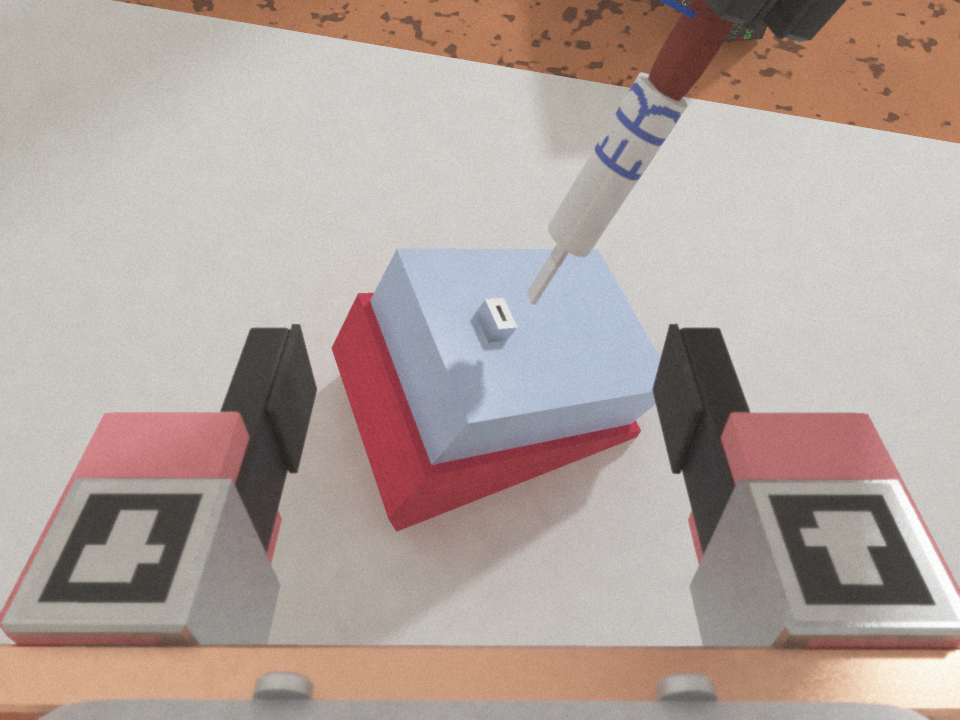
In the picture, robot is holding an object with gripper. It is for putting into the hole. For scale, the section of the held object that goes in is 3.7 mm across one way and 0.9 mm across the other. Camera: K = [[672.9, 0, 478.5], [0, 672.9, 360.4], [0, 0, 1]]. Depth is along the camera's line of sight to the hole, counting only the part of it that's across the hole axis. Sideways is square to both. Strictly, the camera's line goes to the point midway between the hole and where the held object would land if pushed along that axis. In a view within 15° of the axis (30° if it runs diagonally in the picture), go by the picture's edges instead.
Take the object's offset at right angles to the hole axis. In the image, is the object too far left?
No
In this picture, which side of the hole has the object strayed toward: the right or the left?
It has strayed toward the right.
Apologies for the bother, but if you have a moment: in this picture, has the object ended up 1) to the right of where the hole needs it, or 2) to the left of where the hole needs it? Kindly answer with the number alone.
1
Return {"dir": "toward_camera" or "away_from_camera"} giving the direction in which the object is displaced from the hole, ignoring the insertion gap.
{"dir": "toward_camera"}
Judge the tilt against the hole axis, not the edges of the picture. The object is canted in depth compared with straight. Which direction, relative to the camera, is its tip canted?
Toward the camera
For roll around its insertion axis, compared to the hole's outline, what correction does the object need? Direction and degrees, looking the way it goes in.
Counterclockwise 19°
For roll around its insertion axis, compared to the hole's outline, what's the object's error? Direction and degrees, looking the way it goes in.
Clockwise 19°
